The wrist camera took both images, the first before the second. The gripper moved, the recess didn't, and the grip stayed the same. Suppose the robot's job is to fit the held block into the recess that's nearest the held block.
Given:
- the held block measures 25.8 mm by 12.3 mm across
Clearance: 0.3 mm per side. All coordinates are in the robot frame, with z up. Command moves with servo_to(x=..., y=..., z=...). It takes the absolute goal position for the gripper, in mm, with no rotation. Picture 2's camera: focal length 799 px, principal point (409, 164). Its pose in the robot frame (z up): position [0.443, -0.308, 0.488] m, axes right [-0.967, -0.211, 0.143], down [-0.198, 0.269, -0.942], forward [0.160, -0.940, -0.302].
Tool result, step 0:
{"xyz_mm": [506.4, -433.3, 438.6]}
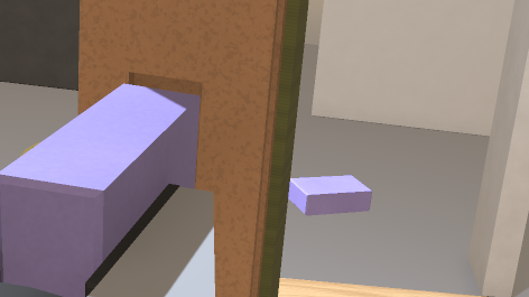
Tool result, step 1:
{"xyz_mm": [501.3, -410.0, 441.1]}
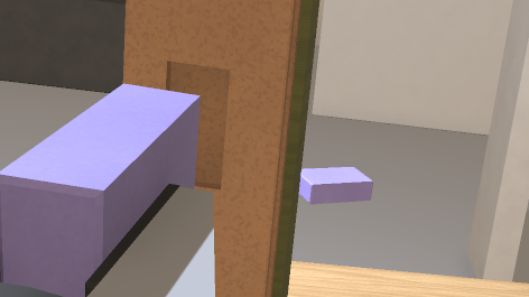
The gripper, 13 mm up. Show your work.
Now at [501.3, -410.0, 441.1]
Move by [0.0, 0.0, 13.0]
x: 501.3 + 0.0 = 501.3
y: -410.0 + 0.0 = -410.0
z: 441.1 + 13.0 = 454.1
Final answer: servo_to(x=501.3, y=-410.0, z=454.1)

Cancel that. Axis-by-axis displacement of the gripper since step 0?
[-5.1, 23.3, 2.5]
